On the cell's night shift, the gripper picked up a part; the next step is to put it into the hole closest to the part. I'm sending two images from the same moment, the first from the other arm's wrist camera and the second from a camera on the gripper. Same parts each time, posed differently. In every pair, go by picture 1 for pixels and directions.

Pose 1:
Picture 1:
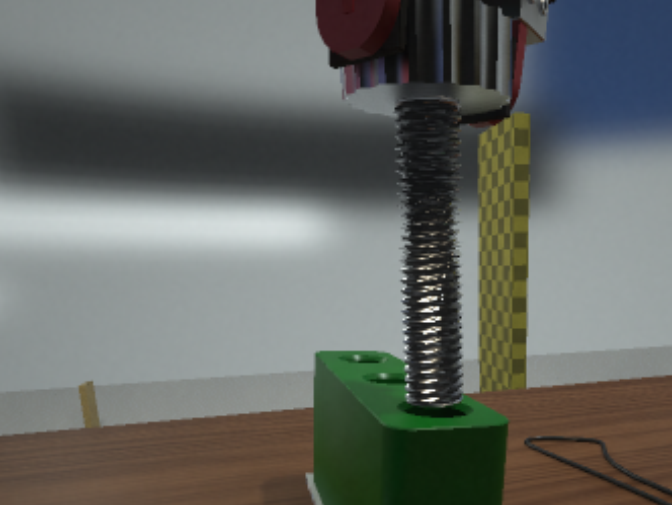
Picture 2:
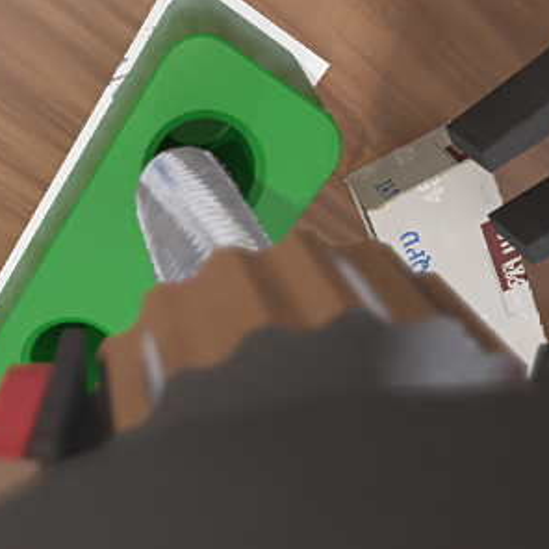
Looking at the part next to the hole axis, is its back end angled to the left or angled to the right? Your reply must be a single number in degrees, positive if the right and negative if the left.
-4
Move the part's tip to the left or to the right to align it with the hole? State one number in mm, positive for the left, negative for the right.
0

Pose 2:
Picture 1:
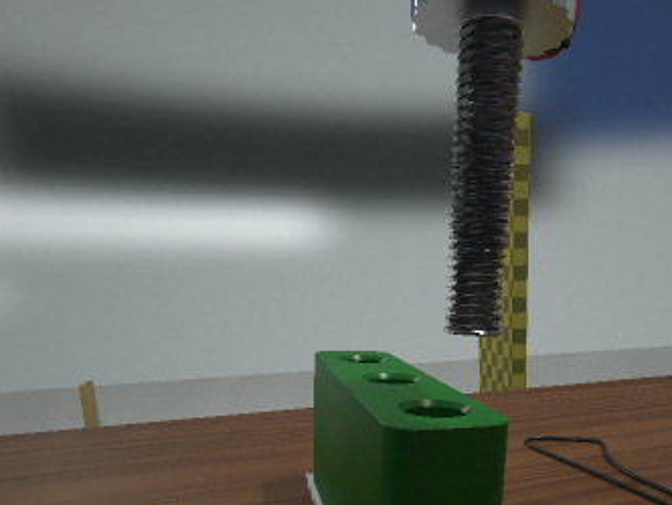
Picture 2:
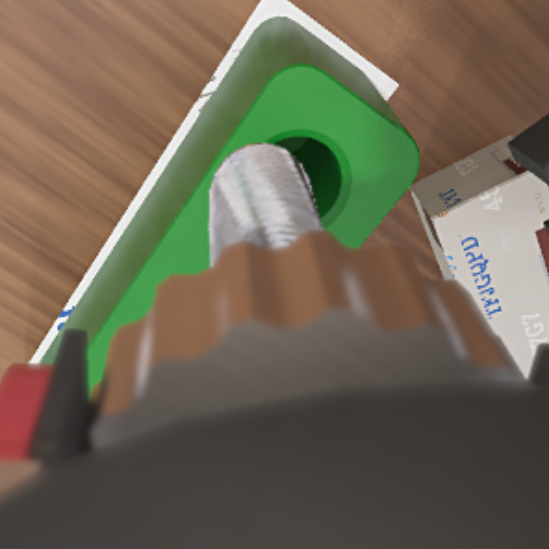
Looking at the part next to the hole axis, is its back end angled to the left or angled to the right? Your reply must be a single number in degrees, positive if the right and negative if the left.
0
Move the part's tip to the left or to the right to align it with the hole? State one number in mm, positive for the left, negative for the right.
+11

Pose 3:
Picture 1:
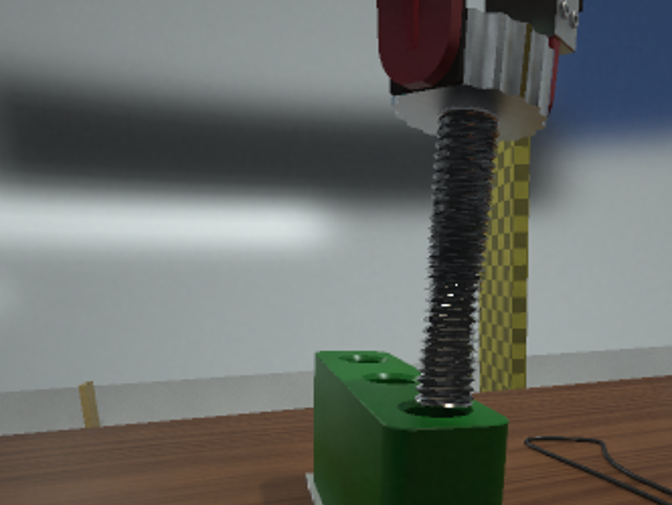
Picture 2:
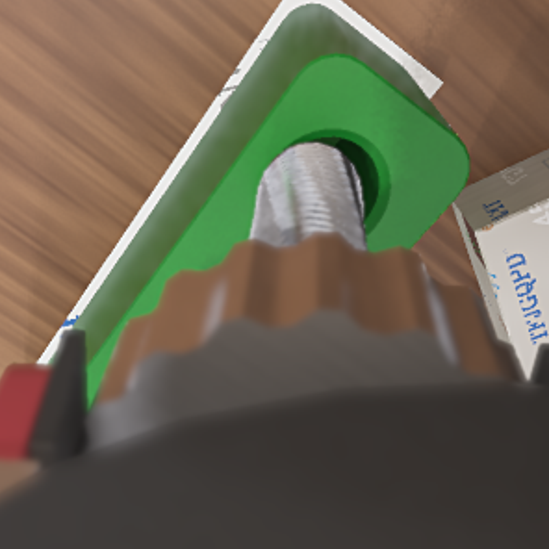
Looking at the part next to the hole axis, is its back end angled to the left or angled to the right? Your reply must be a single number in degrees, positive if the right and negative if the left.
+2
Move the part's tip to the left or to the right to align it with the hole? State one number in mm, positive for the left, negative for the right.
+3

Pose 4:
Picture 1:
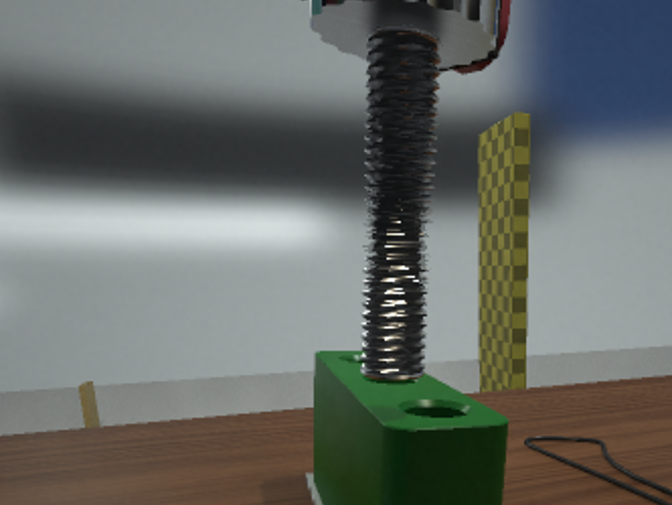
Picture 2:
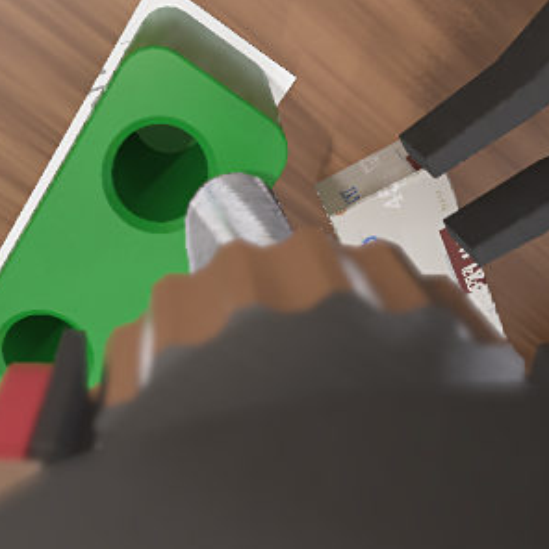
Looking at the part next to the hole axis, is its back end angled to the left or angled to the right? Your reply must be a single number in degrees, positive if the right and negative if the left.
0
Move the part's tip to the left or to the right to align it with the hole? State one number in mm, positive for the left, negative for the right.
-14
